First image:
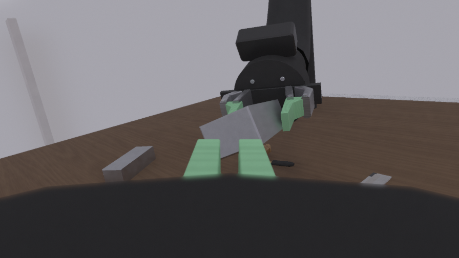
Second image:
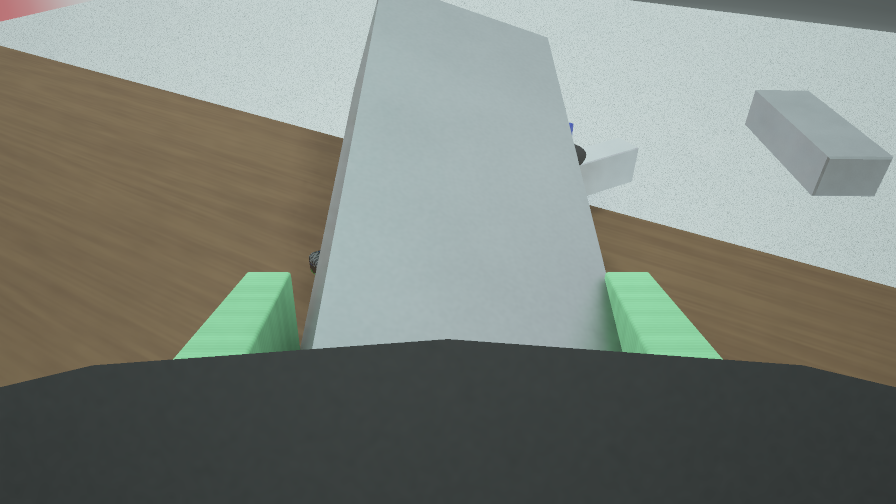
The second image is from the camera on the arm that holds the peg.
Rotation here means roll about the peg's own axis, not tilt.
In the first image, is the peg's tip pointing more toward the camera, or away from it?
Toward
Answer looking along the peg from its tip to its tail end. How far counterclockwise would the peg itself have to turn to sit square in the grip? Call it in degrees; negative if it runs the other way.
-19.1
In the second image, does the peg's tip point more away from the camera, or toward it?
Away
